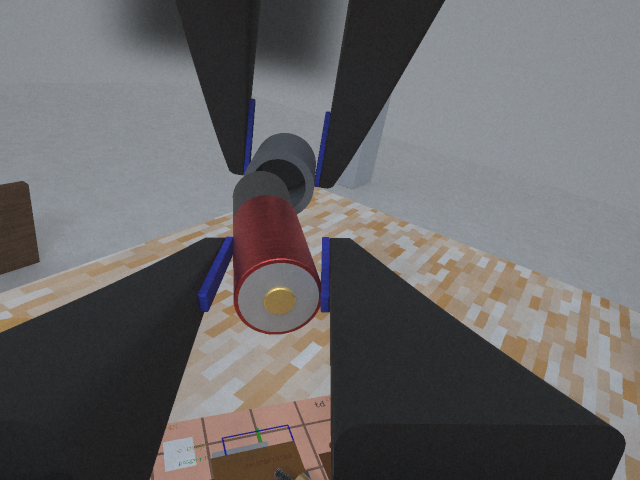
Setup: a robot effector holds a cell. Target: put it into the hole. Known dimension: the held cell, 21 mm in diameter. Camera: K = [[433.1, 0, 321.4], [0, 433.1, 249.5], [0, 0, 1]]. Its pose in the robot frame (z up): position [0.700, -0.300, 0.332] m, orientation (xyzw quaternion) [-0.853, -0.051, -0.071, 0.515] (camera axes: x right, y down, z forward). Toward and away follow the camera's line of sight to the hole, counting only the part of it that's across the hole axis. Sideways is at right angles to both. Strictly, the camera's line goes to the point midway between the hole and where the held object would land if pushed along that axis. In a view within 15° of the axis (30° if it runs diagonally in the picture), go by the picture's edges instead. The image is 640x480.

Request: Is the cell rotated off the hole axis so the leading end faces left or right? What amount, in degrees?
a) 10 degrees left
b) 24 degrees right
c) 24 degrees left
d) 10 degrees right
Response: a

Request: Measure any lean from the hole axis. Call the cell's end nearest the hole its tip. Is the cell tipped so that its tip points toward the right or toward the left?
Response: Its tip points toward the left.

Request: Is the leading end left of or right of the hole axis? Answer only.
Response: left

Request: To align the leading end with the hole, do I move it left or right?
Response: right

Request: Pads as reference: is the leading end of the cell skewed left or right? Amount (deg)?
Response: left, 11 degrees

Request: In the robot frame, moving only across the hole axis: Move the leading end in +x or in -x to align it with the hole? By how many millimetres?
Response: +x, 5.1 mm

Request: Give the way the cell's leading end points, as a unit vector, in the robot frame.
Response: [-0.19, 0.98, -0.05]

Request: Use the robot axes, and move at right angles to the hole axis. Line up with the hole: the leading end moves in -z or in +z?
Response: +z

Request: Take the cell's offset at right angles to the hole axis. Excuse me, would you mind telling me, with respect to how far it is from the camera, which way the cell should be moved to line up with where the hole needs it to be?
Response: Nearer the camera

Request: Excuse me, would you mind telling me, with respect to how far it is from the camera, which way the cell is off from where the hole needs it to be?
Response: Too far from the camera

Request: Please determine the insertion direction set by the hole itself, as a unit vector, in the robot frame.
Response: [0.00, 1.00, -0.02]

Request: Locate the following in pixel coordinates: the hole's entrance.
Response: (278, 185)

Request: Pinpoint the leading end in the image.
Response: (261, 198)

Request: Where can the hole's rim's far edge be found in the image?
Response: (270, 209)

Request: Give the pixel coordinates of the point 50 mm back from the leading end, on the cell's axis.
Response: (272, 259)

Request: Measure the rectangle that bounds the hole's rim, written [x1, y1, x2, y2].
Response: [251, 159, 305, 210]

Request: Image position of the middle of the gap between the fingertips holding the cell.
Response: (278, 243)

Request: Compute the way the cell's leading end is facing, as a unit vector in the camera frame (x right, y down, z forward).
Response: [-0.18, -0.44, 0.88]

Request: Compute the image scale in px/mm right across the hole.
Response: 2.5

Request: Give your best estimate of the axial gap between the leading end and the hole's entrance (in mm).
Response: 13.3 mm

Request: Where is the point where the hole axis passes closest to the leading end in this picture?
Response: (275, 197)

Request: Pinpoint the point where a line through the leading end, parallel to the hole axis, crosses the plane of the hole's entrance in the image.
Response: (265, 186)

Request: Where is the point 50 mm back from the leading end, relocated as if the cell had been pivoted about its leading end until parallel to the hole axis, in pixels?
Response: (236, 260)
